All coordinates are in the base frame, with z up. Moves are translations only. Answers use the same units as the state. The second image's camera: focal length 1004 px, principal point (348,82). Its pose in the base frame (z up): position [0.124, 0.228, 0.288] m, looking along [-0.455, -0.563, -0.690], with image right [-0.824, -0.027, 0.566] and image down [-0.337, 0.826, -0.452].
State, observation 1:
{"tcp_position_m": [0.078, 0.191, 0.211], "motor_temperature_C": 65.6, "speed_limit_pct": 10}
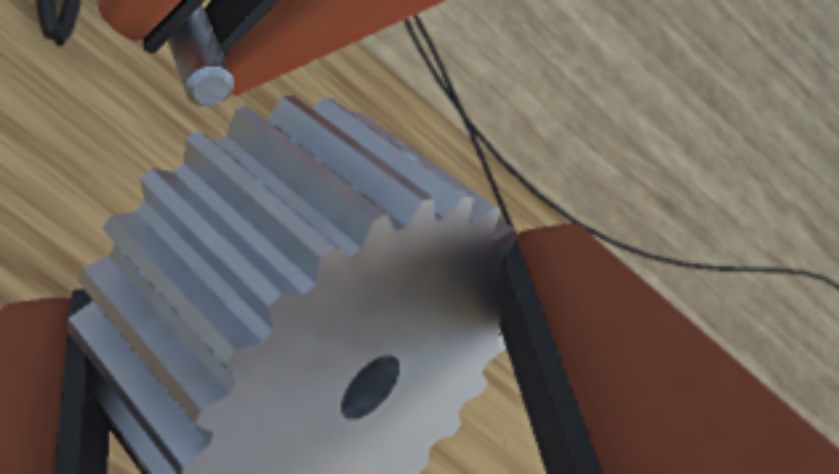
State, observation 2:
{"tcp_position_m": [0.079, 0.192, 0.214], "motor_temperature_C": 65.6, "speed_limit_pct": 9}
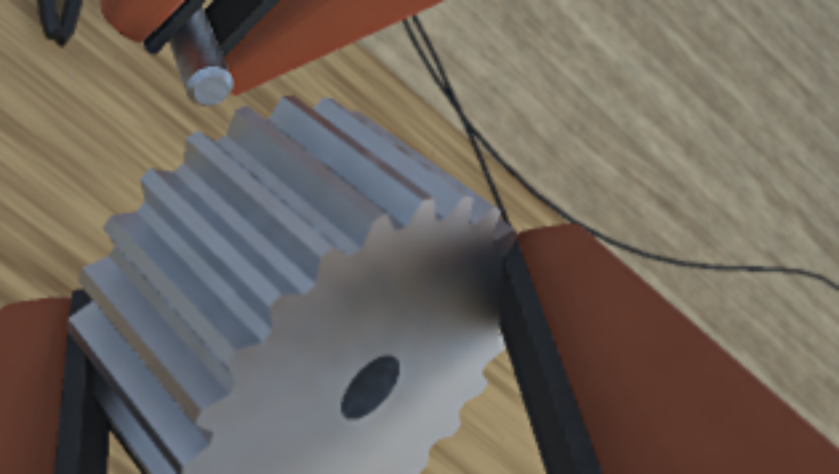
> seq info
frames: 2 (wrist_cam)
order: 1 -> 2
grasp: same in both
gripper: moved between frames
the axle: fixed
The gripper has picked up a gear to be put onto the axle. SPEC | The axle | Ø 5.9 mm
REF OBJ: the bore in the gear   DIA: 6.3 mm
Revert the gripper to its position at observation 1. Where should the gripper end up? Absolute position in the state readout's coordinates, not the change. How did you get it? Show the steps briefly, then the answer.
Now at [0.079, 0.192, 0.214]
Move by [-0.001, -0.001, -0.003]
x: 0.079 - 0.001 = 0.078
y: 0.192 - 0.001 = 0.191
z: 0.214 - 0.003 = 0.211
Answer: [0.078, 0.191, 0.211]
